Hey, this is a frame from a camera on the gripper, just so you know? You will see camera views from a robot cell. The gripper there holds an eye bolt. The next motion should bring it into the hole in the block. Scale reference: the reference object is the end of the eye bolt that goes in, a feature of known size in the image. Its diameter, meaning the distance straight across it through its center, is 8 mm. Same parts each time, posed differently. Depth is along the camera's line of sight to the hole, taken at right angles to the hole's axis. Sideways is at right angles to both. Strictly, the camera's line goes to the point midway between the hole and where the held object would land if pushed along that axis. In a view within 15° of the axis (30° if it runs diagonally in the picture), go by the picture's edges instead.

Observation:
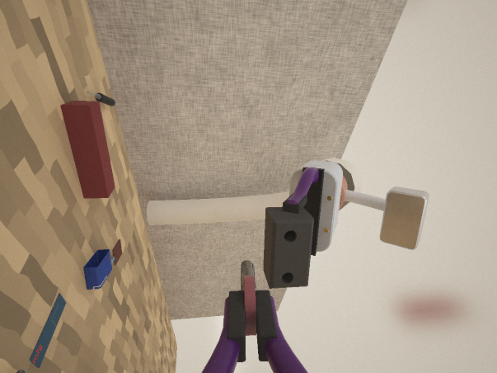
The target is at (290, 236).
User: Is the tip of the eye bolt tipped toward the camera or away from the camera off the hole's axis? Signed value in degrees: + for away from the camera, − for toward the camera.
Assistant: 2
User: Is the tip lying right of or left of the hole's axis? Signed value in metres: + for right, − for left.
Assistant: -0.0321
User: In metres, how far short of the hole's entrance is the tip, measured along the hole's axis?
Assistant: 0.0251 m

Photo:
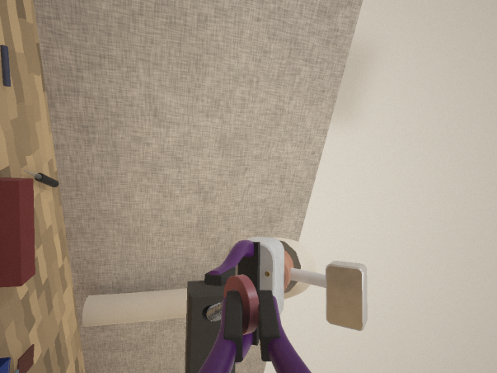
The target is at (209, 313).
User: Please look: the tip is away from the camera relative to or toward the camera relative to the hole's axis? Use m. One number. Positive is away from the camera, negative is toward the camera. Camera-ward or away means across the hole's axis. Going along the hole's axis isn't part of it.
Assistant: -0.0031
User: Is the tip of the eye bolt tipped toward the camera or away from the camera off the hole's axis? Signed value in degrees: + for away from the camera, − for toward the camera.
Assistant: 22
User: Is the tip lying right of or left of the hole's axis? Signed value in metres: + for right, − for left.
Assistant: 0.0017
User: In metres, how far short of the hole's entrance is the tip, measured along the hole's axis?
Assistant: 0.0106 m

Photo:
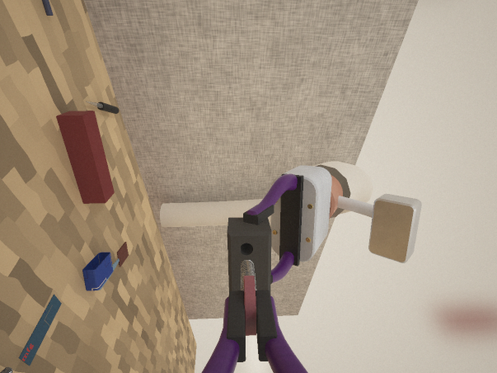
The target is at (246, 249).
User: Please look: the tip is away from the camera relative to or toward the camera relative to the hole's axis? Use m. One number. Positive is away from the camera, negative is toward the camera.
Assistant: -0.0001
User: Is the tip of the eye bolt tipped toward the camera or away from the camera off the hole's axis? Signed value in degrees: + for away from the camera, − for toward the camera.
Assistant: 0
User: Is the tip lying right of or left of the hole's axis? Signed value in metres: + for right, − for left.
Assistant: 0.0000
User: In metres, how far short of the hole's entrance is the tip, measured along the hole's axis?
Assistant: 0.0197 m

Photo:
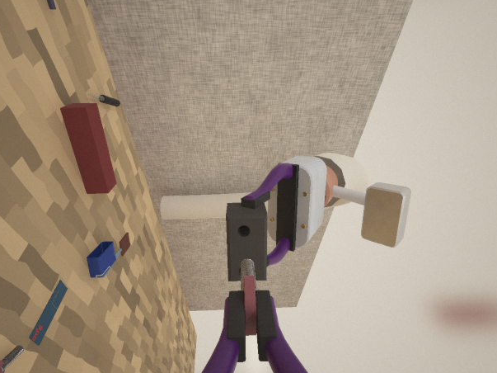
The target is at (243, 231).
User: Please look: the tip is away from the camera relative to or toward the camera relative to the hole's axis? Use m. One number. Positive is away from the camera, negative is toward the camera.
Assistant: 0.0048
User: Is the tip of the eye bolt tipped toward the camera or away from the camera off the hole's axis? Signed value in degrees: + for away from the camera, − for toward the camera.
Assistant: 0
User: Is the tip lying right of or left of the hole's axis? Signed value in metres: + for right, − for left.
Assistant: 0.0011
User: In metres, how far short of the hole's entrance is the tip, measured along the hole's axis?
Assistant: 0.0344 m

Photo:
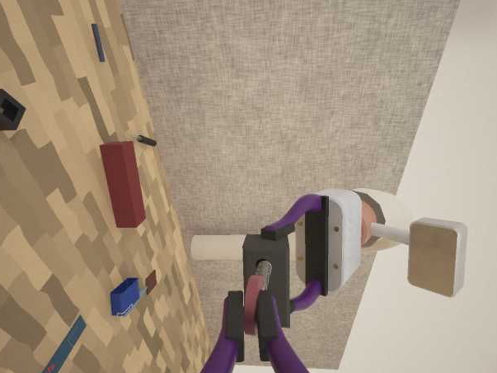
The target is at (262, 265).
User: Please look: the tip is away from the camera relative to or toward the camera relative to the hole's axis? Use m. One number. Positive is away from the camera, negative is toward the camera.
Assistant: -0.0036
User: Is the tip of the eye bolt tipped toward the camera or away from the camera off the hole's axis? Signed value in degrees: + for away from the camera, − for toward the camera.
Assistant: -8
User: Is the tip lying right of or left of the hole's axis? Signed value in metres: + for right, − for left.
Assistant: 0.0015
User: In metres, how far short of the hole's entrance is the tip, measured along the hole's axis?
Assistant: 0.0091 m
